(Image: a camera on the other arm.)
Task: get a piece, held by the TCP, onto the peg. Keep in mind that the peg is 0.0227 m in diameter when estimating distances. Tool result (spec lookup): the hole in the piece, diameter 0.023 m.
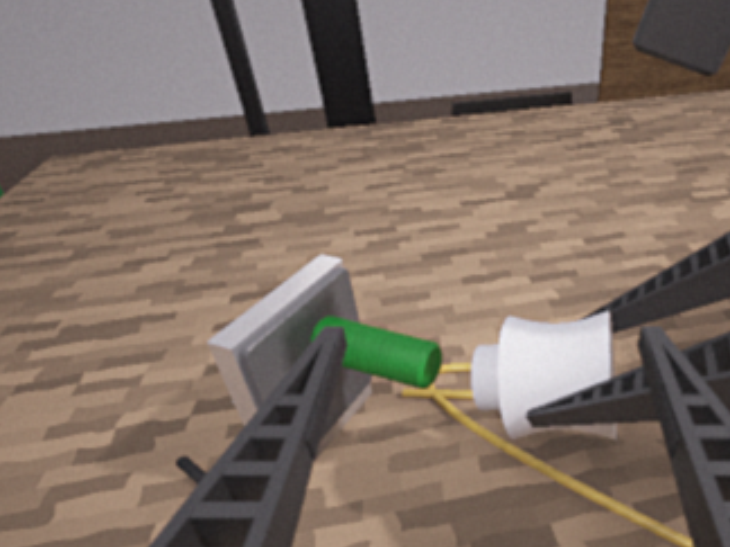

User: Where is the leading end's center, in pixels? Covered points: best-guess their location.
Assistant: [480, 377]

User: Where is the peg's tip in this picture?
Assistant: [433, 366]

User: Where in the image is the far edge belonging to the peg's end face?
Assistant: [441, 368]

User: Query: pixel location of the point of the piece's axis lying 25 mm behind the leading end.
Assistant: [537, 376]

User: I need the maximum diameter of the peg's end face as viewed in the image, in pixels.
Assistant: 41

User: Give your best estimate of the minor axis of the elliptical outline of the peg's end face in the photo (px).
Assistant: 17

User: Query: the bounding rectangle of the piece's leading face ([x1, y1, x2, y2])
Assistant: [471, 345, 489, 410]

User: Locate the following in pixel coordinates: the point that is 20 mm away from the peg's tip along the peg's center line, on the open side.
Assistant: [473, 377]

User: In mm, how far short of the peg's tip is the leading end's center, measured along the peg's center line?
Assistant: 25 mm

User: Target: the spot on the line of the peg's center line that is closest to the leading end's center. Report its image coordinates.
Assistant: [483, 380]

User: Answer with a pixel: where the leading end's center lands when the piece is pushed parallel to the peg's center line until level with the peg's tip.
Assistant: [429, 364]

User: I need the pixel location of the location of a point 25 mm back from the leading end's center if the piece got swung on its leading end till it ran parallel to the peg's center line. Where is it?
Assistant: [535, 392]

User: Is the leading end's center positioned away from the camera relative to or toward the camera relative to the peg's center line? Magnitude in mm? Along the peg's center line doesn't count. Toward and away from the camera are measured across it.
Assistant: Hard to tell from this view: somewhere between 12 mm toward and 1 mm toward. A closer look or another angle would help.
